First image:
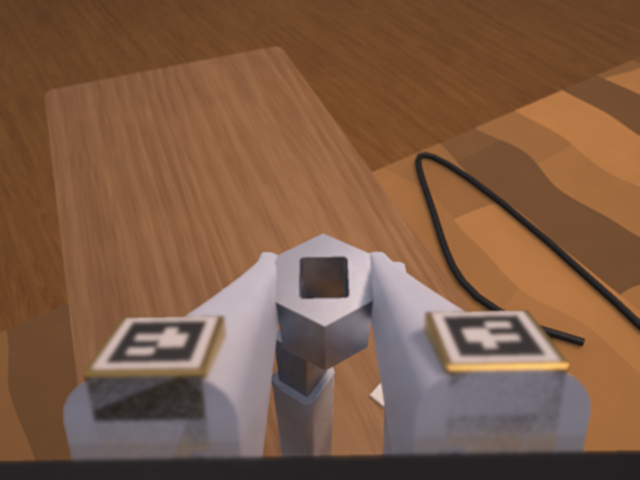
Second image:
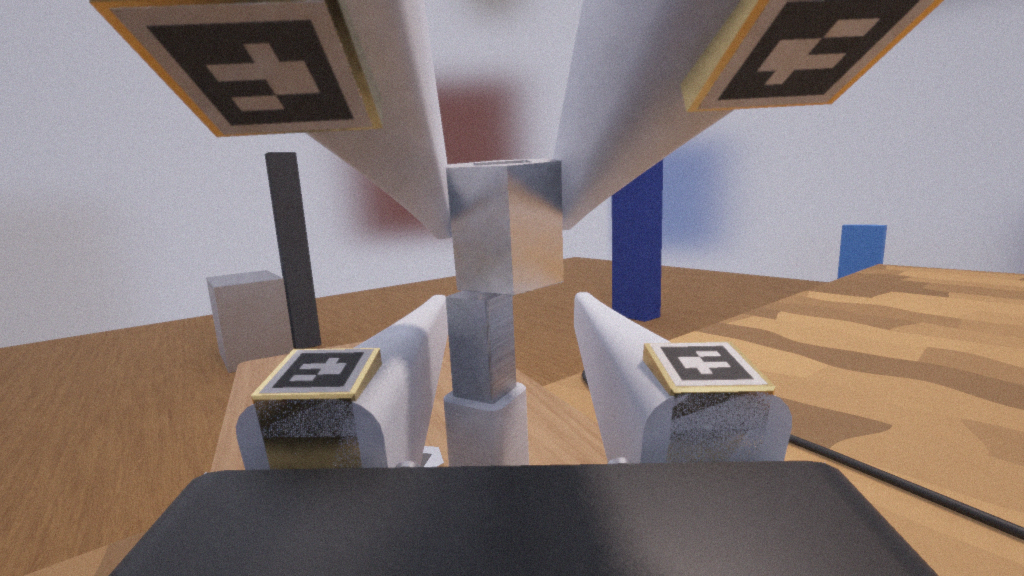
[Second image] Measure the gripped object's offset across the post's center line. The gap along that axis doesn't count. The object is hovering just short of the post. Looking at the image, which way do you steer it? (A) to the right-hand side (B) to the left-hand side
B
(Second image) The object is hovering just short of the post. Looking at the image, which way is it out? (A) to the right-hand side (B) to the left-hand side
A
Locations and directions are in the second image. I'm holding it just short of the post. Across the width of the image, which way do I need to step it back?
To the left.
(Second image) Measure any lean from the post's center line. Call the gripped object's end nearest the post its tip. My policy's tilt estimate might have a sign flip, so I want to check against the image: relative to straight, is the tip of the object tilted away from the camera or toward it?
The tip is tilted away from the camera.
